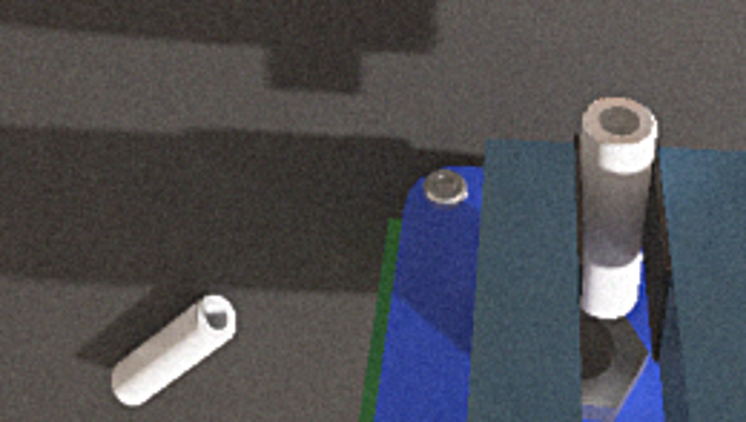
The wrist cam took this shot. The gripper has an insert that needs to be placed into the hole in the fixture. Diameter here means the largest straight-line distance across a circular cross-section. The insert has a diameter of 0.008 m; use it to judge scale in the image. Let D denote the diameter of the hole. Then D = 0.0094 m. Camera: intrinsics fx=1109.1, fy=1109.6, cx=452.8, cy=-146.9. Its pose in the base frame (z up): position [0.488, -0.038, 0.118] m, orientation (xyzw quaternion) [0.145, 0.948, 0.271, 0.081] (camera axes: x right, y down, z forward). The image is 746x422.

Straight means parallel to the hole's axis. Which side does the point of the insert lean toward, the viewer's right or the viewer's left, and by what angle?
The viewer's right, 5°

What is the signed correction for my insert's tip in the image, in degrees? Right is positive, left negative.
-5°

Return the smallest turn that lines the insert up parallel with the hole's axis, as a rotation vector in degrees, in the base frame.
[-2, 1, -5]

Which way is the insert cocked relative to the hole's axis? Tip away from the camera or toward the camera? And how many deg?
1 degree toward

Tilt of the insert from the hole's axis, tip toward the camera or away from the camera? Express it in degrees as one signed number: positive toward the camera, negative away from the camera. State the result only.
1

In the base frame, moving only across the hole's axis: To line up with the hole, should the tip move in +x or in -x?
+x

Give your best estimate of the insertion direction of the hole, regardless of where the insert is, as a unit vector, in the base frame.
[0.39, 0.92, 0.00]

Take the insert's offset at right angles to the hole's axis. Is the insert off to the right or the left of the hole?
It's off to the right.

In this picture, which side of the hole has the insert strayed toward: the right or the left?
It has strayed toward the right.

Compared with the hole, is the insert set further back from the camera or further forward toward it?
Further back

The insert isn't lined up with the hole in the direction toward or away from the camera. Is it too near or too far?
Too far
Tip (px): (603, 289)
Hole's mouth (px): (577, 344)
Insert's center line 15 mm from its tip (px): (611, 202)
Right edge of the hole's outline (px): (614, 356)
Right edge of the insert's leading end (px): (635, 297)
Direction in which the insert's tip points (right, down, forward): [0.00, 0.87, 0.50]
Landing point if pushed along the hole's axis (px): (592, 334)
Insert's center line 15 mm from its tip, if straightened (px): (622, 208)
